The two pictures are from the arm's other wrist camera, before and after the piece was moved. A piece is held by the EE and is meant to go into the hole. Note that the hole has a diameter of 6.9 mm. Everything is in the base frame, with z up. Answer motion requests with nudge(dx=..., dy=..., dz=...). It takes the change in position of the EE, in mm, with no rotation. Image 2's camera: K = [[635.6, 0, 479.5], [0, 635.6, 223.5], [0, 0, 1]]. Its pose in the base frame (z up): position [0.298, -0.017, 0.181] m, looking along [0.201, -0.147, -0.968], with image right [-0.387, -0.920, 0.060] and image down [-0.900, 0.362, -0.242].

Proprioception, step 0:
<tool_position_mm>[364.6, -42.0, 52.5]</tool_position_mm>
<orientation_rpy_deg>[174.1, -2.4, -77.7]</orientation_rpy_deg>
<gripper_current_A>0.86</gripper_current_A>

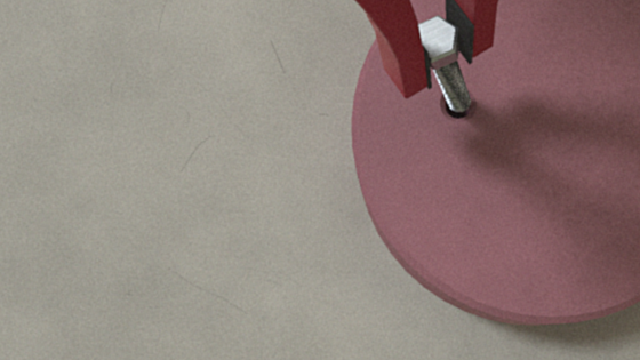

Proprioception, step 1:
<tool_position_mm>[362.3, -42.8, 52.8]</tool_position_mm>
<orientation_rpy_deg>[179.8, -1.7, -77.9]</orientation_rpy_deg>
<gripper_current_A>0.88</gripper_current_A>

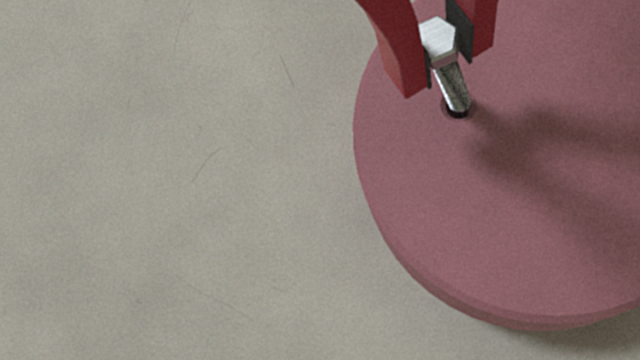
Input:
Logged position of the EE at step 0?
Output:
[364.6, -42.0, 52.5]
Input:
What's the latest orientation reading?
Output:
[179.8, -1.7, -77.9]
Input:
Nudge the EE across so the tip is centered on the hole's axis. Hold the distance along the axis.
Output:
nudge(dx=0.0, dy=0.3, dz=0.0)
